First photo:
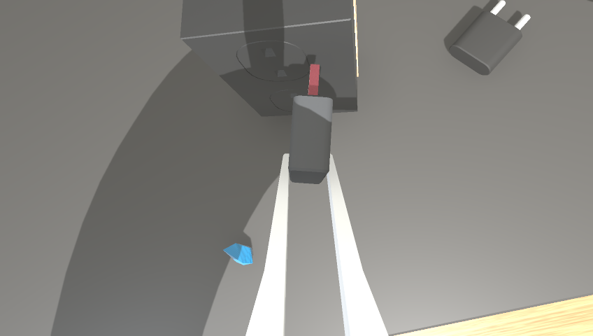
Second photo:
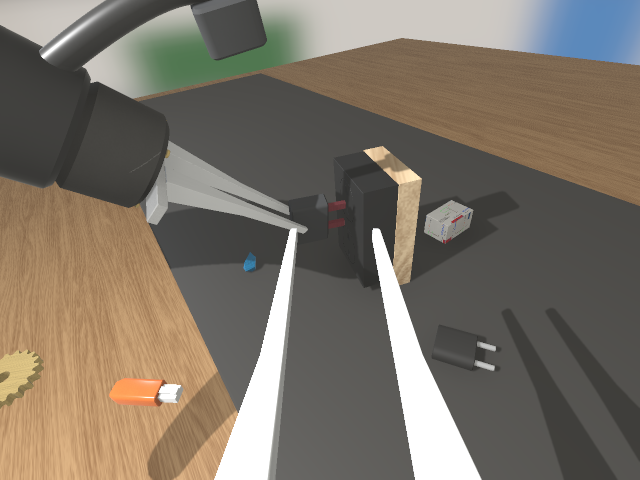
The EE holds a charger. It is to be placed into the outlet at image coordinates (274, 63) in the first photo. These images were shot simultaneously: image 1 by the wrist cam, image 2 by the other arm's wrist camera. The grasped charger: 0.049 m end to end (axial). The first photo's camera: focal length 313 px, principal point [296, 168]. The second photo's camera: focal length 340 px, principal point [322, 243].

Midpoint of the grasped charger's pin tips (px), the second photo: [344, 213]
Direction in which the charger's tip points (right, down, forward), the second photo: [0.96, -0.21, 0.16]
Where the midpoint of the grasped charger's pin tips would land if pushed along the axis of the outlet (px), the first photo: [313, 59]
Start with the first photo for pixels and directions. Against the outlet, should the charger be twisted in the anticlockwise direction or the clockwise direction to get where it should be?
anticlockwise
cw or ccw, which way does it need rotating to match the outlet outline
ccw
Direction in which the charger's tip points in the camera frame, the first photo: [0.07, -0.99, 0.16]
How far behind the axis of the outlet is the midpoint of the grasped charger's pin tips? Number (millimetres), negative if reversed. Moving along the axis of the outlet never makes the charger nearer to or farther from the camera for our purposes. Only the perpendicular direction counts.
-5.1
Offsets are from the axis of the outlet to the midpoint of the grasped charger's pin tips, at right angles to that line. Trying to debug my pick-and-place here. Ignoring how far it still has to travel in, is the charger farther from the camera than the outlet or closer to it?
Closer
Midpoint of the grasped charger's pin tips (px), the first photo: [313, 77]
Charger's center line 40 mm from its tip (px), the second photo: [301, 221]
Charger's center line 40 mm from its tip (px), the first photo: [308, 159]
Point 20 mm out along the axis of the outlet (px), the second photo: [326, 205]
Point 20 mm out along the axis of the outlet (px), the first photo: [273, 102]
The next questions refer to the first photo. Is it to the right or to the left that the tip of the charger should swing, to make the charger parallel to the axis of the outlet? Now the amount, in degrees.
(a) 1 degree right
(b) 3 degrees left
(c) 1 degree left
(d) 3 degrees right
b
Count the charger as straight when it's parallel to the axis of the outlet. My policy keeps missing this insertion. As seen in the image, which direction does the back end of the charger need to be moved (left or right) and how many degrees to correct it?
Right, 3 degrees
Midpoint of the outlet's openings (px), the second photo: [346, 200]
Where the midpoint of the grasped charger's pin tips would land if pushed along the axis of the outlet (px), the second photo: [354, 210]
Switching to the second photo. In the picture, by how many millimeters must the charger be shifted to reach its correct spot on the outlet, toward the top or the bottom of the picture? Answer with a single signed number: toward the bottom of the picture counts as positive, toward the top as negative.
-10.6 mm
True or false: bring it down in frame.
False
